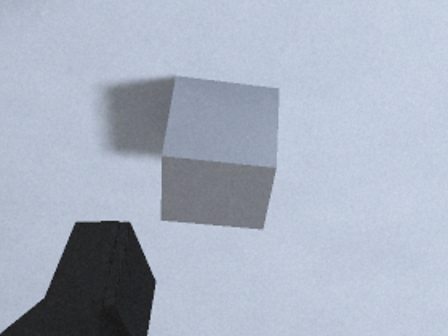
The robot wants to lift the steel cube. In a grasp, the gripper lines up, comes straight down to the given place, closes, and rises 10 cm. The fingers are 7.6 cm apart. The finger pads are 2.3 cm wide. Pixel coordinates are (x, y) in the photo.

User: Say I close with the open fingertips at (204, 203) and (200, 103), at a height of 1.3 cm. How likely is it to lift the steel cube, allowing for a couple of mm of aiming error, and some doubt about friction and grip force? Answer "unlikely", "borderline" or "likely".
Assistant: unlikely
